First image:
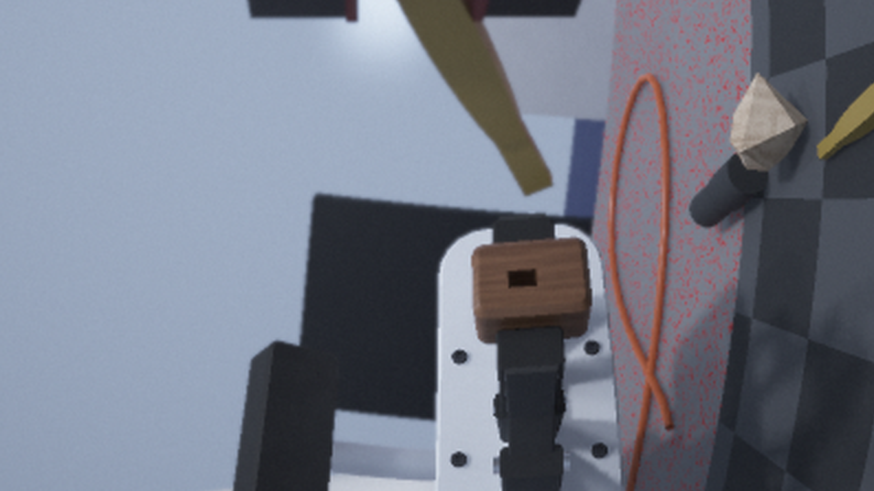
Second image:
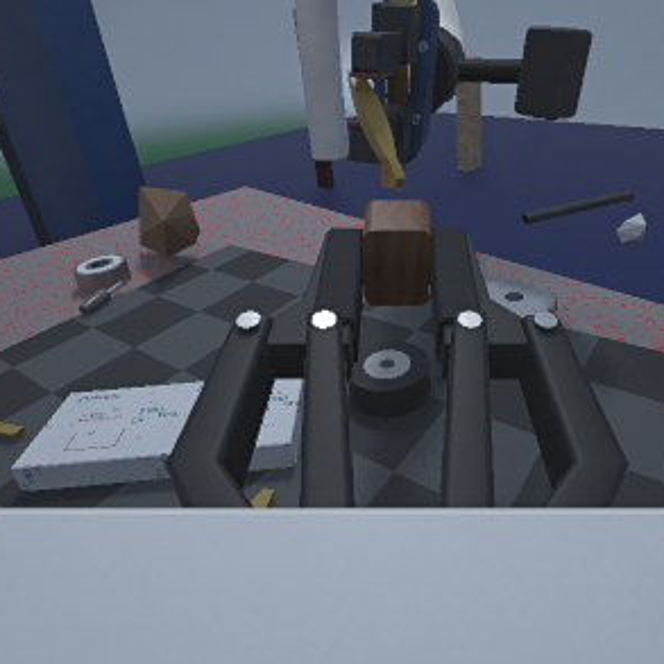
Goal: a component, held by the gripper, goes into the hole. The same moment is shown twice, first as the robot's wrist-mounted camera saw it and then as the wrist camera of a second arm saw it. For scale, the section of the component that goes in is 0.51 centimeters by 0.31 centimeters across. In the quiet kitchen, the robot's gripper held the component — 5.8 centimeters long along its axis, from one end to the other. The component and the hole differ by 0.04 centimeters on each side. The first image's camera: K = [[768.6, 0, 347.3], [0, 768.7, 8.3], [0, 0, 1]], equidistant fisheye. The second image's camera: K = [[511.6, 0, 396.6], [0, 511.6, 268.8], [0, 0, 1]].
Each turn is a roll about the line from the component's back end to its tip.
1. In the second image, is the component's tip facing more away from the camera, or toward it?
Toward
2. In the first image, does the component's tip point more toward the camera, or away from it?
Away
